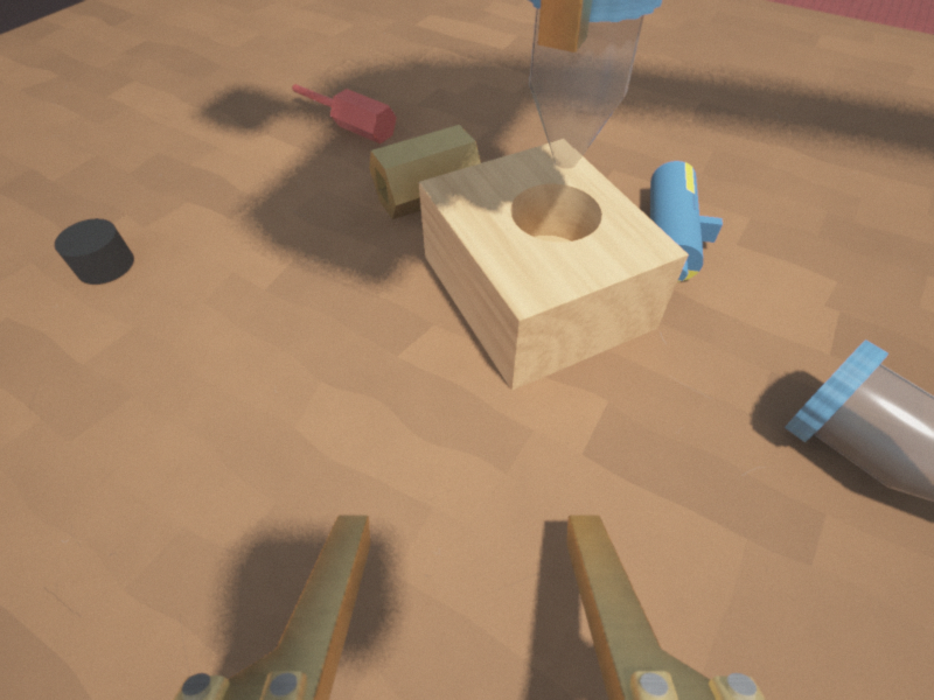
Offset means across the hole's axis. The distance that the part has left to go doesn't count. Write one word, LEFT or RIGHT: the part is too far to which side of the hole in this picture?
RIGHT

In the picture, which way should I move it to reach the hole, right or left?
left

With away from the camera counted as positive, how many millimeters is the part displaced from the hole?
2 mm

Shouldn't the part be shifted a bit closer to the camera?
Yes
